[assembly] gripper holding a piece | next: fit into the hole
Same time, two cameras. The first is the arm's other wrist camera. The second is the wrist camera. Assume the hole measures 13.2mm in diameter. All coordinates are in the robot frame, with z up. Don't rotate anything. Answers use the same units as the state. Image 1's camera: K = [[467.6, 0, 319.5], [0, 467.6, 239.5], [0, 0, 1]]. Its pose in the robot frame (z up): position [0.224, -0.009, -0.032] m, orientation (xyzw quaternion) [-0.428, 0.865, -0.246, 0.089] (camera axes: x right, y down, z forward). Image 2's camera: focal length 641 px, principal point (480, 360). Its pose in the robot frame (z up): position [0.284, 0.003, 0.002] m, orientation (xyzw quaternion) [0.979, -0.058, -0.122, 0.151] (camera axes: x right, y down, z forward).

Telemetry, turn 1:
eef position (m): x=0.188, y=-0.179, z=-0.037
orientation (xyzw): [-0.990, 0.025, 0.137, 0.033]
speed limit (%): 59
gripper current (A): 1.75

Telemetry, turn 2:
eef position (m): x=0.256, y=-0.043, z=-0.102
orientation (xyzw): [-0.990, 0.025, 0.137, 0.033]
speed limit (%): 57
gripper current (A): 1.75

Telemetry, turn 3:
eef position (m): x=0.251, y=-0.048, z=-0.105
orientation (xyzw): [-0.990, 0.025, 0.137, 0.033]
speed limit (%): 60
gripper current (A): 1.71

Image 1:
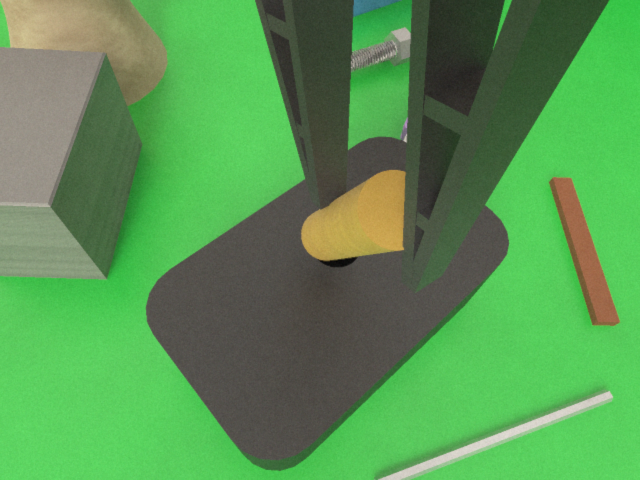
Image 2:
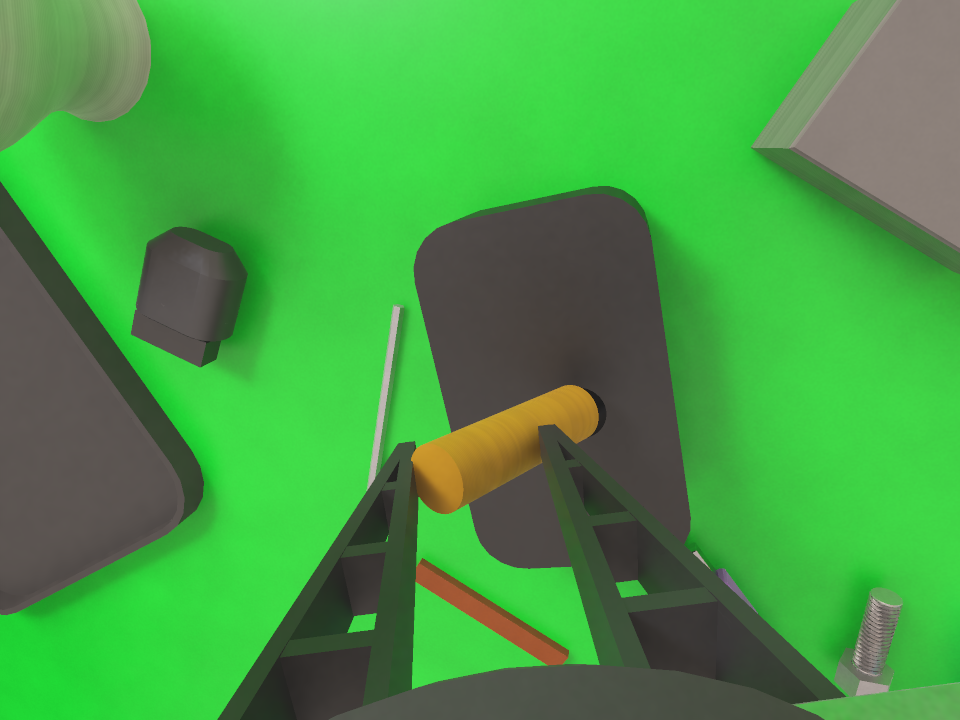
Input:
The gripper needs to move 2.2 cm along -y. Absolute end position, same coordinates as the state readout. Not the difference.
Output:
x=0.251, y=-0.070, z=-0.105
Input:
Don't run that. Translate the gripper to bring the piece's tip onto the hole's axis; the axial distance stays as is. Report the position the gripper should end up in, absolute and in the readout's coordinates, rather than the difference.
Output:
x=0.251, y=-0.052, z=-0.105
